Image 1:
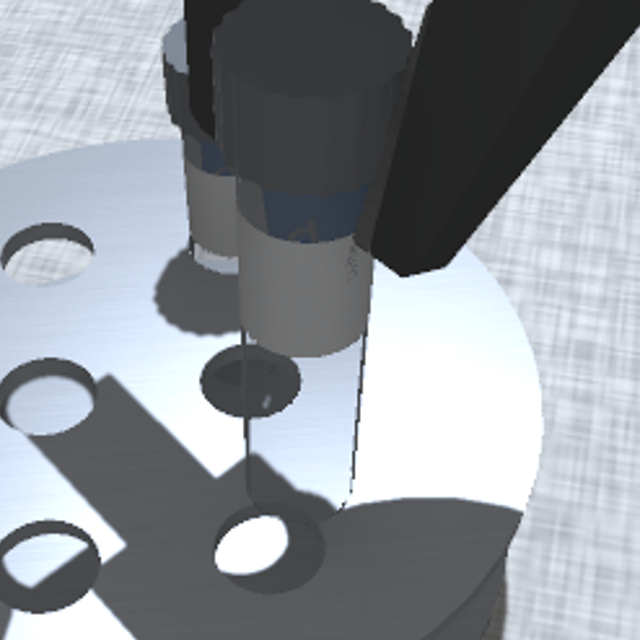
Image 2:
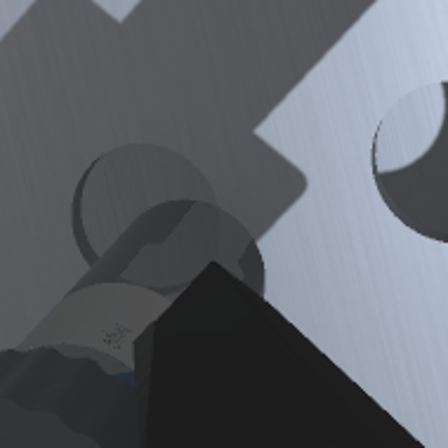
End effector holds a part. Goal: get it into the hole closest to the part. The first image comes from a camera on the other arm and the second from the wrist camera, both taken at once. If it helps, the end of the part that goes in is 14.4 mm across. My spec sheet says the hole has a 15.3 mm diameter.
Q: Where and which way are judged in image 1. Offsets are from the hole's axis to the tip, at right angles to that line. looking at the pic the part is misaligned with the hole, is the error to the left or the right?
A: to the right

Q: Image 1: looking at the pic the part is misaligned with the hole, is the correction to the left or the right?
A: to the left

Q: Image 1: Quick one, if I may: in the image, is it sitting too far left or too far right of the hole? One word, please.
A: right

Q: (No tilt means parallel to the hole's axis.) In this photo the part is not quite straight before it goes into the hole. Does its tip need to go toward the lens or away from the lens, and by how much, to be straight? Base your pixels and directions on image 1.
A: Away from the lens, 2.4°

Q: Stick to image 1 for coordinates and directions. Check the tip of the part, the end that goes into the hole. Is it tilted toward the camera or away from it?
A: Toward the camera

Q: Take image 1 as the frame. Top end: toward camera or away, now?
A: away

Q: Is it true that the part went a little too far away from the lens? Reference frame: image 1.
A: Yes

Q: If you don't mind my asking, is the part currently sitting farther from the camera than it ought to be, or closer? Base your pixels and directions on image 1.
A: farther
